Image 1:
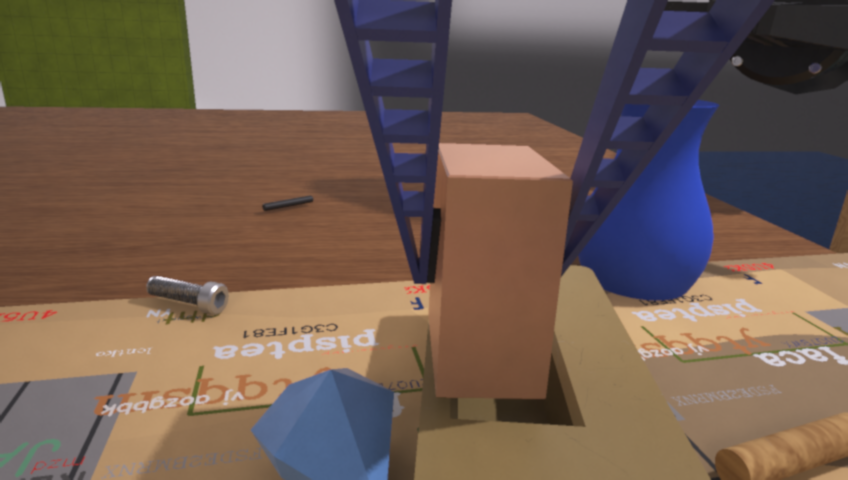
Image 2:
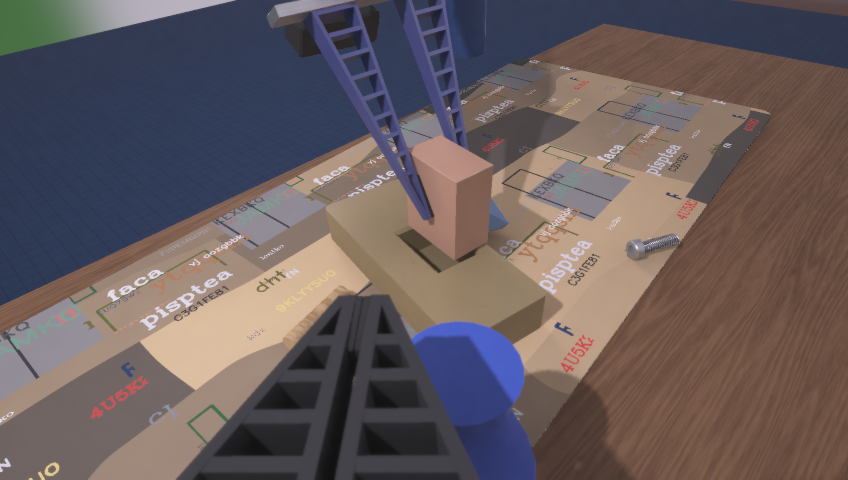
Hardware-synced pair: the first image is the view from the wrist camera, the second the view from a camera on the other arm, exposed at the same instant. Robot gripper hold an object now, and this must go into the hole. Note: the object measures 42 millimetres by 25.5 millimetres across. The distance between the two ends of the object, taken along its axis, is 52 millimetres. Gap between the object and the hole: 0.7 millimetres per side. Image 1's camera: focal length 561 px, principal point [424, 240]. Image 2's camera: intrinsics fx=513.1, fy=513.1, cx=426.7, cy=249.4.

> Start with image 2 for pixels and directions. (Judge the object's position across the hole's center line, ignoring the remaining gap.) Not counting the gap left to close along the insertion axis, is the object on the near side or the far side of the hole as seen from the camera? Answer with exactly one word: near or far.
far
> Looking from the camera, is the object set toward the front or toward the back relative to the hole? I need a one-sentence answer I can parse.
It is set toward the back.
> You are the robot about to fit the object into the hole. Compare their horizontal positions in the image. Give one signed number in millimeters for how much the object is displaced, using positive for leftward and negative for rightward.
-6.8 mm
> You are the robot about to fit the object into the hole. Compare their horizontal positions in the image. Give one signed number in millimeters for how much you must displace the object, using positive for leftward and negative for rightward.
+6.8 mm
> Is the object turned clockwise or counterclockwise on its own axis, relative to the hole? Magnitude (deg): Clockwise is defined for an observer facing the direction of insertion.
Counterclockwise, 5 degrees
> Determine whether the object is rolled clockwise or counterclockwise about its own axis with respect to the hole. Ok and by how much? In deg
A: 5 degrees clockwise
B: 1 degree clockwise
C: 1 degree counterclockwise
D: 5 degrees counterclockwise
D
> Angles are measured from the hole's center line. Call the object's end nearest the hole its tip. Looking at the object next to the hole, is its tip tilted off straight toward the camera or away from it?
Its tip is tilted off away from the camera.
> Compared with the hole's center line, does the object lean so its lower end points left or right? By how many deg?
Left, 1 degree
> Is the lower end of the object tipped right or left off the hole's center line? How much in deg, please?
Left, 1 degree
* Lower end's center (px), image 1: [479, 353]
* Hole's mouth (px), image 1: [508, 364]
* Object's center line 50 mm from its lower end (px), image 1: [493, 168]
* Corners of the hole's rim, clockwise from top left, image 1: [457, 322], [546, 327], [575, 420], [458, 413]
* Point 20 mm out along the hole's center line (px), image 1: [515, 297]
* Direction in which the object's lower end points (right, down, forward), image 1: [-0.04, 0.95, 0.32]
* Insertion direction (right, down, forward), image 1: [-0.03, 0.93, 0.36]
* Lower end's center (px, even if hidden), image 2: [447, 233]
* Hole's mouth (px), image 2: [435, 241]
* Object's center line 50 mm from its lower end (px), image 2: [448, 160]
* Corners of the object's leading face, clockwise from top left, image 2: [409, 225], [440, 209], [486, 242], [454, 260]
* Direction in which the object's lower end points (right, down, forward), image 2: [0.02, 0.75, 0.66]
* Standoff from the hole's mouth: 2.7 mm
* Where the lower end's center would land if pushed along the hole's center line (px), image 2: [447, 237]
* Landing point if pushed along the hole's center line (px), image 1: [478, 361]
